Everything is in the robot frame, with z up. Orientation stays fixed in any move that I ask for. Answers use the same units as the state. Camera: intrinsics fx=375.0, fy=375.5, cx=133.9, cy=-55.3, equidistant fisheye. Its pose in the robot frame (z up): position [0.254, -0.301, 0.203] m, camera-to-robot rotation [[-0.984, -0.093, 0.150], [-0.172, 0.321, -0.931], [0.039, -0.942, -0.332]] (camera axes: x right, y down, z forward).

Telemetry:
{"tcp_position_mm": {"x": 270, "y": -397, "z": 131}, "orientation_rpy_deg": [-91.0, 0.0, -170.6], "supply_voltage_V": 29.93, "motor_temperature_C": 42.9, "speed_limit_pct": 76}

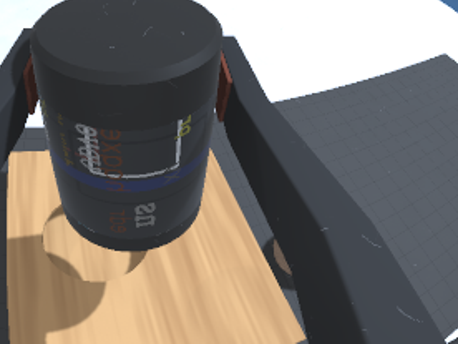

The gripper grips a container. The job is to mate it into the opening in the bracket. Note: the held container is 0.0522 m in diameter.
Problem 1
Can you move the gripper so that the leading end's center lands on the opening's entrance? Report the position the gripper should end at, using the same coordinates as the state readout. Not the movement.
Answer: {"x": 287, "y": -404, "z": 75}

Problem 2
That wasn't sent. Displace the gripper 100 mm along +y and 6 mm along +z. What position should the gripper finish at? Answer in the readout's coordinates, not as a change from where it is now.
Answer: {"x": 270, "y": -297, "z": 137}

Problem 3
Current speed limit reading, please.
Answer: 76%
